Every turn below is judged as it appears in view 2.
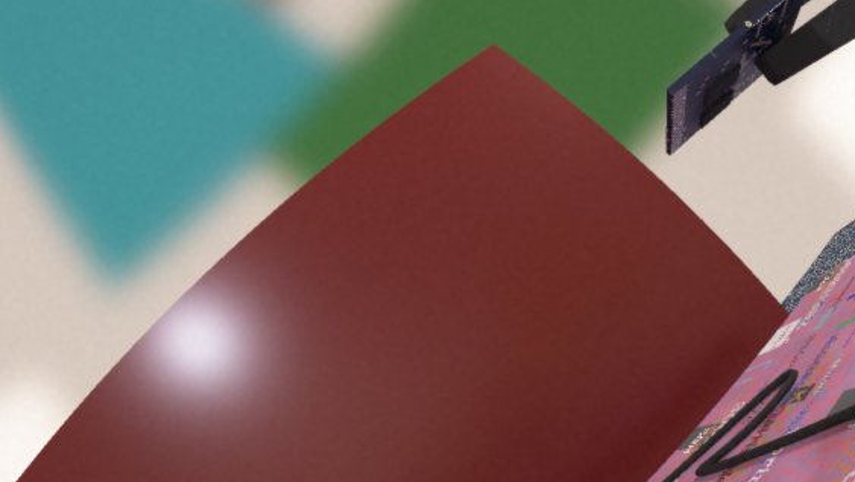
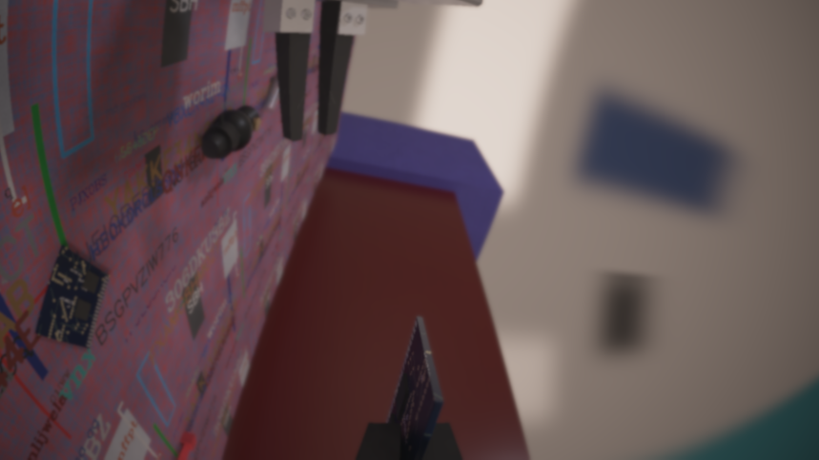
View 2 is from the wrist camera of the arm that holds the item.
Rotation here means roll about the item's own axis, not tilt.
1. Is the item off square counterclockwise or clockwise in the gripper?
Clockwise
